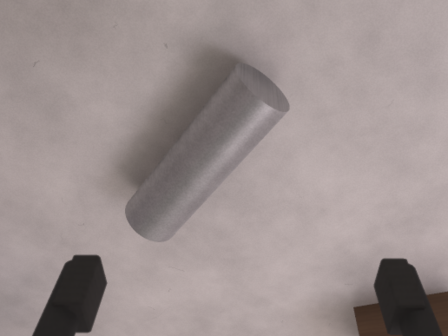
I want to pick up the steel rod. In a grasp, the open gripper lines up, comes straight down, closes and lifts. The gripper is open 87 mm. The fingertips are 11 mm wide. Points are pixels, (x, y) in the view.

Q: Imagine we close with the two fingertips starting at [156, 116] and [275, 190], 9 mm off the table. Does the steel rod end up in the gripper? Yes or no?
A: Yes
